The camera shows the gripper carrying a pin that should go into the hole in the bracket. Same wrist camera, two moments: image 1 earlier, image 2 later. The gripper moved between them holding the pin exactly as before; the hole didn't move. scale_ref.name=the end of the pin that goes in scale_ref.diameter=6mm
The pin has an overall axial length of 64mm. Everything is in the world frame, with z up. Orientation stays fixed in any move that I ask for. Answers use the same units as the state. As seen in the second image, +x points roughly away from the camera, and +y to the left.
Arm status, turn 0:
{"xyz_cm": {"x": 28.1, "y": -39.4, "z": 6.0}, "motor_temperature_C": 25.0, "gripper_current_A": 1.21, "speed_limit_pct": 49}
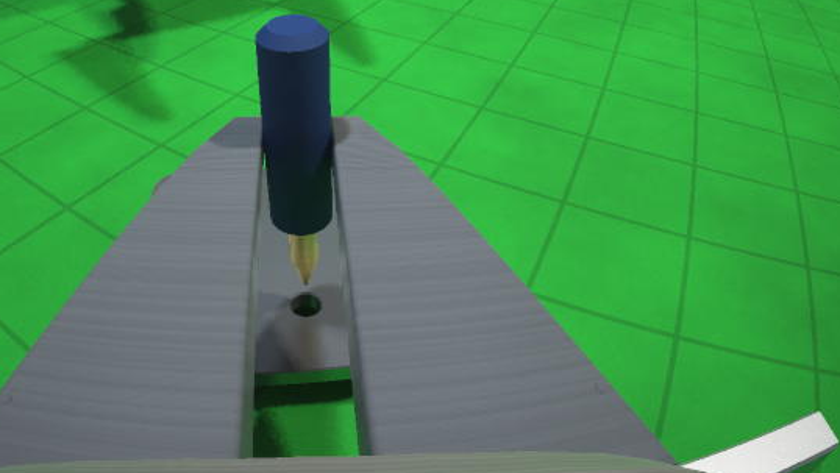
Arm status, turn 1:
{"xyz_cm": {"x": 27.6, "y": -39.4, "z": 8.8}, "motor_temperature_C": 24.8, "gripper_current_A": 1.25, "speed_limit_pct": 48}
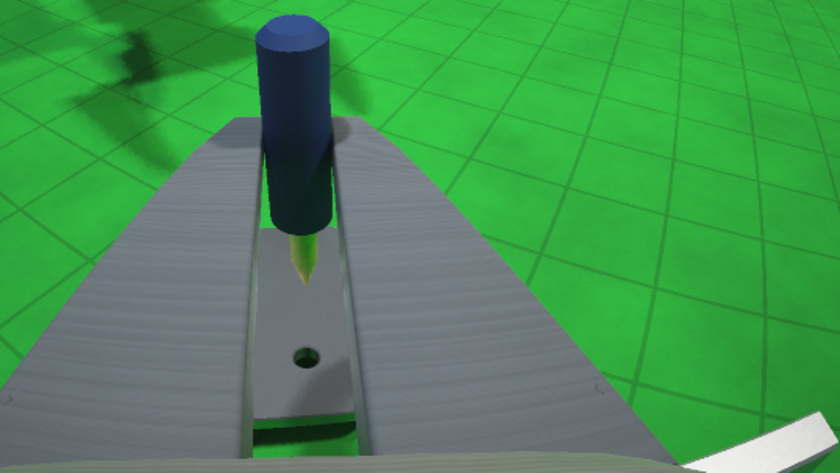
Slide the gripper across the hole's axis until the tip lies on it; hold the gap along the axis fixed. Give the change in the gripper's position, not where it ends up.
{"x": 0.4, "y": 0.0, "z": 0.0}
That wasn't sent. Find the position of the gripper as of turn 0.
{"x": 28.1, "y": -39.4, "z": 6.0}
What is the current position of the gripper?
{"x": 27.6, "y": -39.4, "z": 8.8}
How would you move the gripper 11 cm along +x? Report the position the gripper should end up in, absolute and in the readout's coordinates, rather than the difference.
{"x": 38.6, "y": -39.4, "z": 8.8}
